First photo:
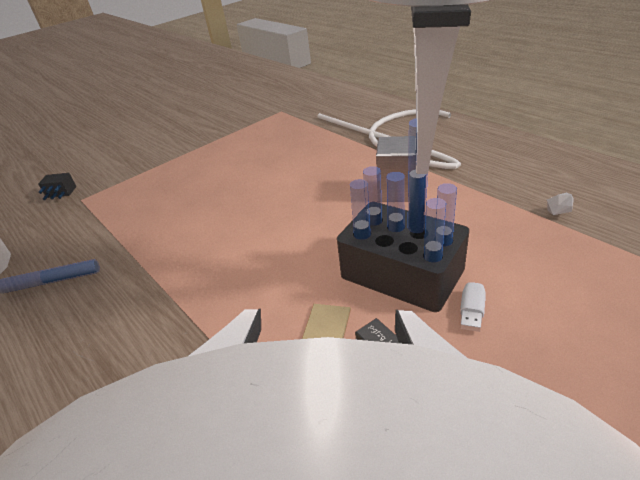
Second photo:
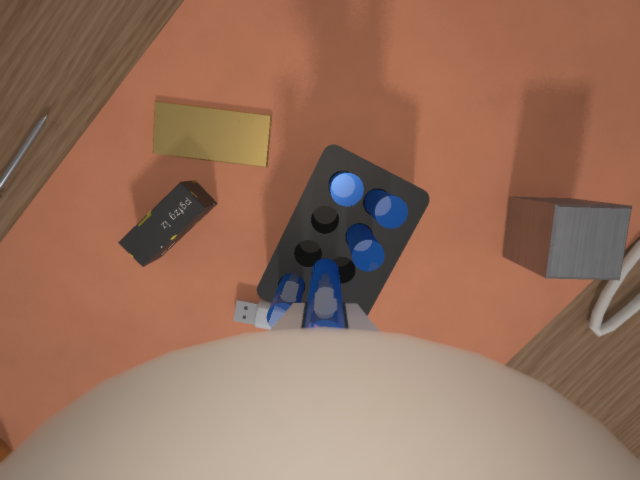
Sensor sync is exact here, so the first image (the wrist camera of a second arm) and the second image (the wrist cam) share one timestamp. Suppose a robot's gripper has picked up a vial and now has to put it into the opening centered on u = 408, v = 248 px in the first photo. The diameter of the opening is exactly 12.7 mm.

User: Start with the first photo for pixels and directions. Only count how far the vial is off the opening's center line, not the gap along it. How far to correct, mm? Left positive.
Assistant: 5.1 mm
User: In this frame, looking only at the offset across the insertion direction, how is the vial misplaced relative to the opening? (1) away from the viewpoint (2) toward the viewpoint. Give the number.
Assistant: 1
